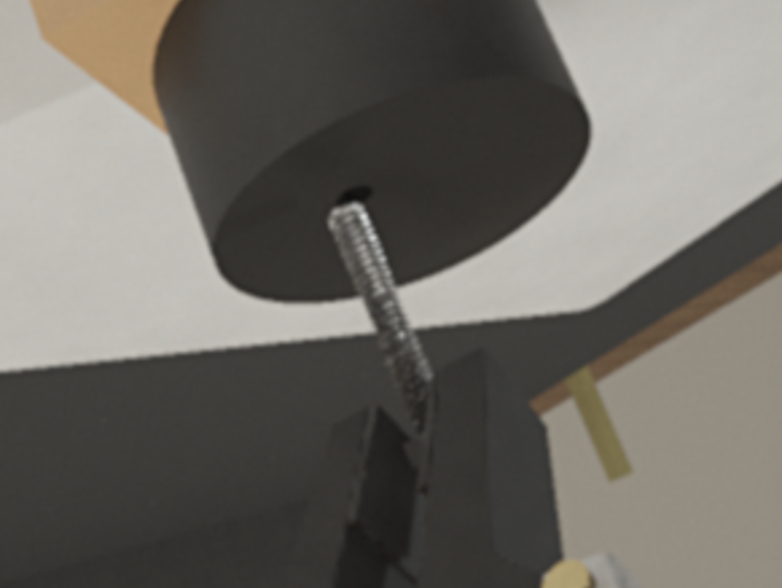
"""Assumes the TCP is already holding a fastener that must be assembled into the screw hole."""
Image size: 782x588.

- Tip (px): (345, 213)
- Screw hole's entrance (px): (354, 196)
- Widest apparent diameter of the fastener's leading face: 36 px
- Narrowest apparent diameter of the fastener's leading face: 15 px
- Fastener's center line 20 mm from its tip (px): (392, 327)
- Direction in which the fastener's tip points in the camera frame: [-0.39, -0.91, 0.12]
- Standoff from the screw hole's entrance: 5 mm
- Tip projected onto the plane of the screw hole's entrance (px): (333, 184)
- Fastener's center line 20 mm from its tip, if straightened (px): (389, 326)

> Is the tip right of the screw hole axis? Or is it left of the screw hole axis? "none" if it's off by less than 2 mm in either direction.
Left

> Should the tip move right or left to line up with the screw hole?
Right

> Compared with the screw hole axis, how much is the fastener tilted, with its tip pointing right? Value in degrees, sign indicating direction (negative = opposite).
-1

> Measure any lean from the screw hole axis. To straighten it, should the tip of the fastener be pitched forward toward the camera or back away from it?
The tip should be pitched back away from the camera.

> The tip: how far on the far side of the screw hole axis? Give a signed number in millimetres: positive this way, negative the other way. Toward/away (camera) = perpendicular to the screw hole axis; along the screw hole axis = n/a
-6
